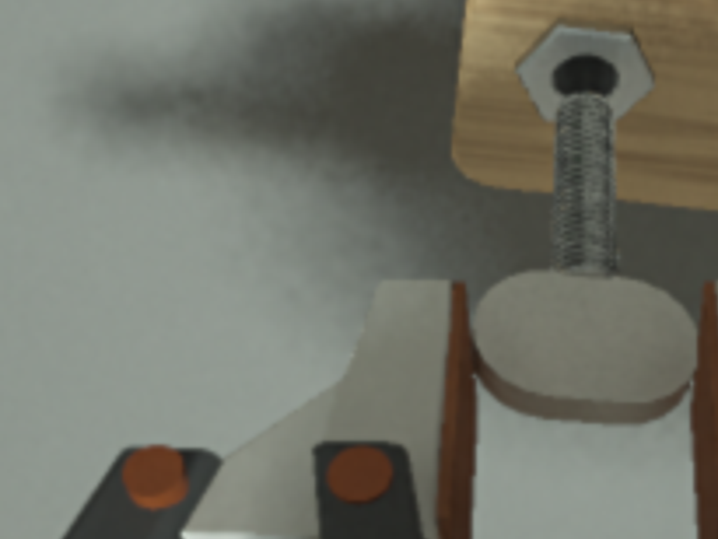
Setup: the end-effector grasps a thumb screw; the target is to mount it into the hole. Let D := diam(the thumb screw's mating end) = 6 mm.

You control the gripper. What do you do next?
It's lined up and straight, so slide it straight in.
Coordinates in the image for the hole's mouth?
[585, 80]
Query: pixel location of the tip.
[584, 113]
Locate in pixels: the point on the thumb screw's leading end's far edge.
[584, 134]
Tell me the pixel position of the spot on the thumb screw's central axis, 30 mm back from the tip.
[584, 349]
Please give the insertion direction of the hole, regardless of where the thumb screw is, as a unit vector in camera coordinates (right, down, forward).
[0.00, -0.79, 0.62]
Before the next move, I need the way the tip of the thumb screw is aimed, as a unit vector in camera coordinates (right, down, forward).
[0.00, -0.79, 0.62]
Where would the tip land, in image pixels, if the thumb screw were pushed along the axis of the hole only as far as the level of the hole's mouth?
[584, 81]
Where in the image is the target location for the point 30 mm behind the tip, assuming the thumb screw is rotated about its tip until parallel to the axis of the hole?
[585, 349]
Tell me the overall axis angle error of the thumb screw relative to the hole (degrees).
0°
